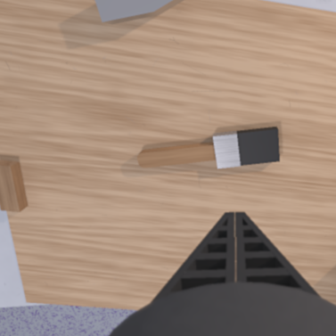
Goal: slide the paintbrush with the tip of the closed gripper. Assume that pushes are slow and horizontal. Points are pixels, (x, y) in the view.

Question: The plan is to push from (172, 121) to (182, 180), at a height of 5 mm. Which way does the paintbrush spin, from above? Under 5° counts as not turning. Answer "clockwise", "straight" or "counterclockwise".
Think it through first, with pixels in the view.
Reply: In the view, it goes mostly down.
The center of mass is at (218, 150).
The push's line passes left of the center of mass.
Pushing down, left of the center of mass, turns it counterclockwise.
Answer: counterclockwise
